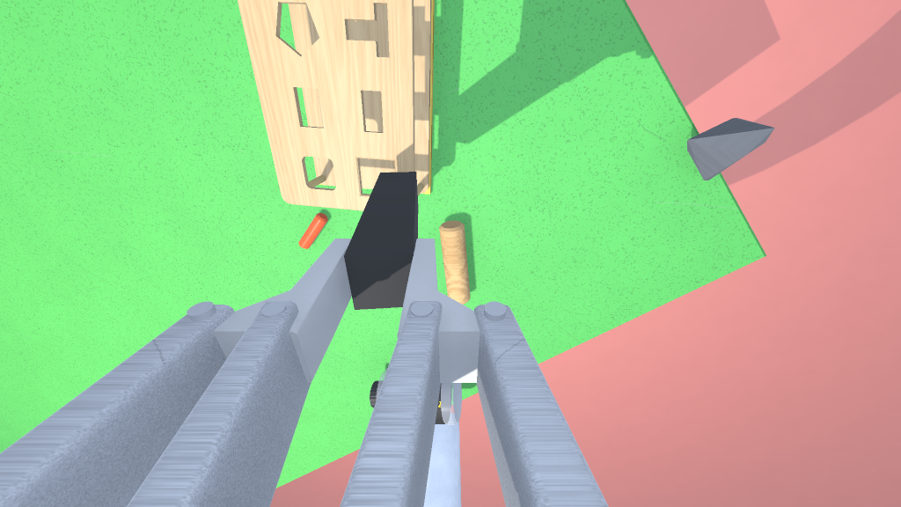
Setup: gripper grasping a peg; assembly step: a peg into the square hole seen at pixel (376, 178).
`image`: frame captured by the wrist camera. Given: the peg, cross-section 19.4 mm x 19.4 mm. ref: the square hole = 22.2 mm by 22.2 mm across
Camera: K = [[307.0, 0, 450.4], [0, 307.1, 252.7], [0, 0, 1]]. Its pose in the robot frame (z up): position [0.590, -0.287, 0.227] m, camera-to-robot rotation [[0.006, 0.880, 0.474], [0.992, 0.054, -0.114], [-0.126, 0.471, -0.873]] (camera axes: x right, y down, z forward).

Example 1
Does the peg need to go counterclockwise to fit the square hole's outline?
No
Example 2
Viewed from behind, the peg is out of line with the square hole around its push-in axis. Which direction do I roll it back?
Clockwise
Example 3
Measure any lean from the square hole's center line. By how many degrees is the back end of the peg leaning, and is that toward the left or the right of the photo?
12°, toward the right.
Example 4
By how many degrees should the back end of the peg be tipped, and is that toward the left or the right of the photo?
12°, toward the left.
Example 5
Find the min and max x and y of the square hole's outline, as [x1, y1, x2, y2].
[357, 158, 395, 198]
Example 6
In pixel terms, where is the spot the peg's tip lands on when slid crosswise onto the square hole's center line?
(369,184)
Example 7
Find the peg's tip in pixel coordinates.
(399,189)
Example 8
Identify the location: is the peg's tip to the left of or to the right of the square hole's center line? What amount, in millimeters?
right, 17.2 mm
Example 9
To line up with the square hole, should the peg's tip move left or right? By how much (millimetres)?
left, 17.2 mm
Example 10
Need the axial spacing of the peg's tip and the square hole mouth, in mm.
12.2 mm
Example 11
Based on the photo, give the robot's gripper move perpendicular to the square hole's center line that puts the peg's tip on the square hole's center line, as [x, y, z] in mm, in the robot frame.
[-2.5, -17.2, 0.0]
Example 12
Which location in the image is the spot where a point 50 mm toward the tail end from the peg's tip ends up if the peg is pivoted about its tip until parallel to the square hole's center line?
(367,224)
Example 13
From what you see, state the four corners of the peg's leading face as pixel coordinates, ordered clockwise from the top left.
(380,172), (416,171), (418,205), (384,206)
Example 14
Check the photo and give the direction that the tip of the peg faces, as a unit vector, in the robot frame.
[-0.02, -0.21, -0.98]
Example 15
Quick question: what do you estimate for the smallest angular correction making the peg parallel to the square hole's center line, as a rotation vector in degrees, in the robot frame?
[12, -1, 0]
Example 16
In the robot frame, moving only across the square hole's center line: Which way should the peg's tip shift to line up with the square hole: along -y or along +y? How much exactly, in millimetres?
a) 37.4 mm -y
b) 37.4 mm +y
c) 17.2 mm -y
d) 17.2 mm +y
c
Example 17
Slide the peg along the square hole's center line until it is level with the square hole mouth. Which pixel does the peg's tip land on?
(405,183)
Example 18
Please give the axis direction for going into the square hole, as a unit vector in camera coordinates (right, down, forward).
[0.13, -0.47, 0.87]
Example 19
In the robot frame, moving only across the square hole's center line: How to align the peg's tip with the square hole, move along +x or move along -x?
-x
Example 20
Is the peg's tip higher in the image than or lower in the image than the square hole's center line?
lower
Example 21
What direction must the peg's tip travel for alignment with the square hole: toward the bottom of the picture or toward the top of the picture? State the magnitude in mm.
up, 2.4 mm
